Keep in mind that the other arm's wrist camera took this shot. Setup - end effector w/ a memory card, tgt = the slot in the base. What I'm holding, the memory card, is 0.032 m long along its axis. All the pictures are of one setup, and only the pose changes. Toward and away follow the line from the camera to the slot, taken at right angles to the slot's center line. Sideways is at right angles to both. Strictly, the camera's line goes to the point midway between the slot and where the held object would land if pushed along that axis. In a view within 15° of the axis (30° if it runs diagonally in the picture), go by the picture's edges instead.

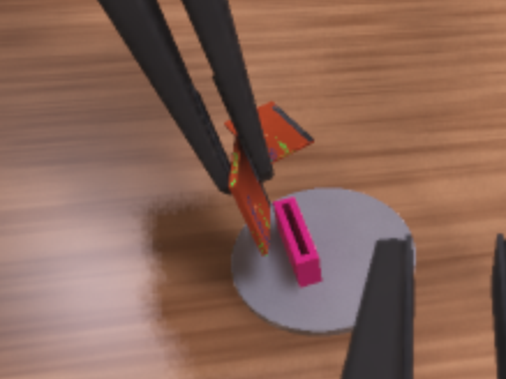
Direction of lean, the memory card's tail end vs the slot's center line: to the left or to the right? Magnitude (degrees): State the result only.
9° left
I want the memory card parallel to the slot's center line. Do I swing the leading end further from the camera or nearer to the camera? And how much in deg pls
4° further
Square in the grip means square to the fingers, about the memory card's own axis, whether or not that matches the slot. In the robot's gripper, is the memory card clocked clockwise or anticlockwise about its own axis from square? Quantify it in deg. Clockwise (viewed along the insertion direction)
16° clockwise

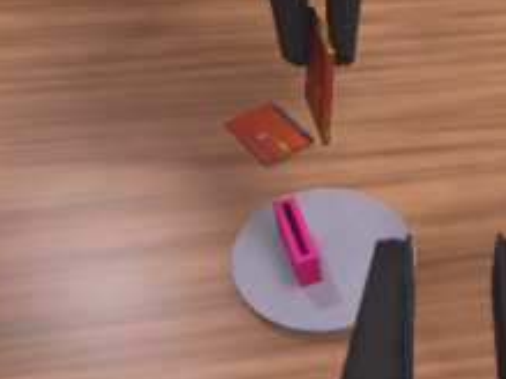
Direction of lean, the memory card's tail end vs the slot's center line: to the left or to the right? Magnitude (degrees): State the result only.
6° right
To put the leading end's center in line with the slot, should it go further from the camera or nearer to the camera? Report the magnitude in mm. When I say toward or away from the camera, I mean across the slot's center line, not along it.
11.4 mm nearer
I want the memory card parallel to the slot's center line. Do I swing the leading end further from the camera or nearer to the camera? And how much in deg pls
1° further
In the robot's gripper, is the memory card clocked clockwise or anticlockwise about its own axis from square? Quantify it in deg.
21° anticlockwise

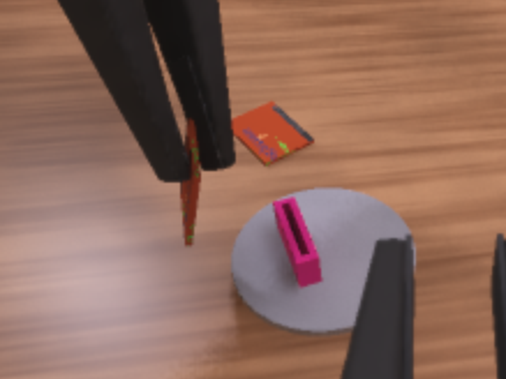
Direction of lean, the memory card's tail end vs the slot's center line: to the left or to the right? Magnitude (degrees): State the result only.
16° right
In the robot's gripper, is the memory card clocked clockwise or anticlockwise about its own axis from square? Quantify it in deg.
26° clockwise

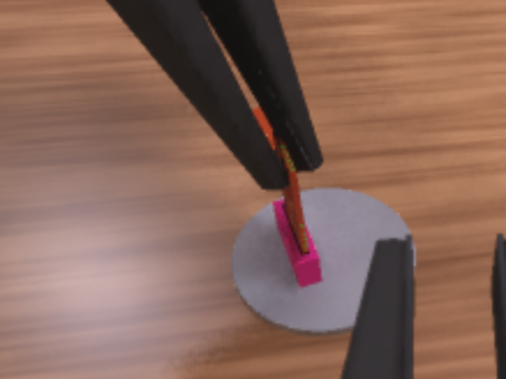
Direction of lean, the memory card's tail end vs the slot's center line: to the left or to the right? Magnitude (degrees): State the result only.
1° left
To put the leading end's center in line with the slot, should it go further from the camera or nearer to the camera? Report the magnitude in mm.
3.5 mm further
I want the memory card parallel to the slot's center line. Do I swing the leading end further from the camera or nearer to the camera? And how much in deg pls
9° further
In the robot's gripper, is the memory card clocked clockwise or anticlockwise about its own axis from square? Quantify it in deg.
21° clockwise

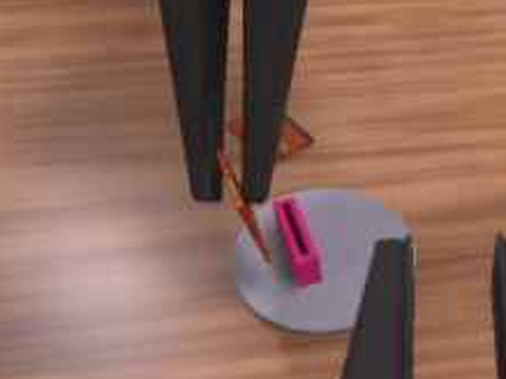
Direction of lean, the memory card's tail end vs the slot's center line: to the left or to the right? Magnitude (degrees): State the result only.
9° left
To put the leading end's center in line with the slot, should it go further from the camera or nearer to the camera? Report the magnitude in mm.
1.6 mm further
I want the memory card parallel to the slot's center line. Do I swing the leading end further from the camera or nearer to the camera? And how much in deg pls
5° nearer
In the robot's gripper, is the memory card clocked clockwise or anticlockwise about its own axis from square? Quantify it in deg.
26° anticlockwise

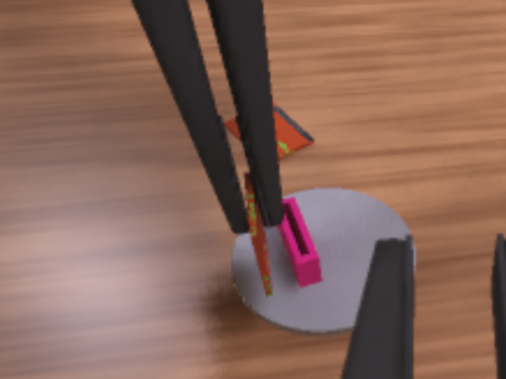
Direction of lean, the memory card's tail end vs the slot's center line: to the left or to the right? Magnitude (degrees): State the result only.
1° left
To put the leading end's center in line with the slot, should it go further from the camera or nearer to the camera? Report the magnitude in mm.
14.9 mm further
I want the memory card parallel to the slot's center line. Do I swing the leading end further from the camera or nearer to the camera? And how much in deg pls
4° nearer
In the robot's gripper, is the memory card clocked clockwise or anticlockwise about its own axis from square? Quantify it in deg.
8° clockwise
